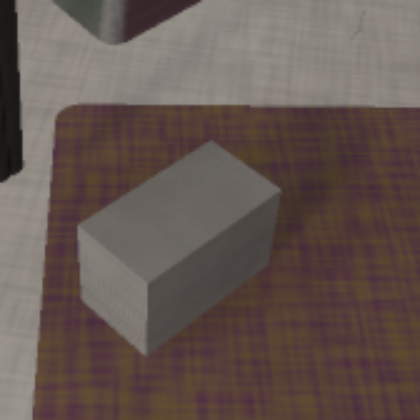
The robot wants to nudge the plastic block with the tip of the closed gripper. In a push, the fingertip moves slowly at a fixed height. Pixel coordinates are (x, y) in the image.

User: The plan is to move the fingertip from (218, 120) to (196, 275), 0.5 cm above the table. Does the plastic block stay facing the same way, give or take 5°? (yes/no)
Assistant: no
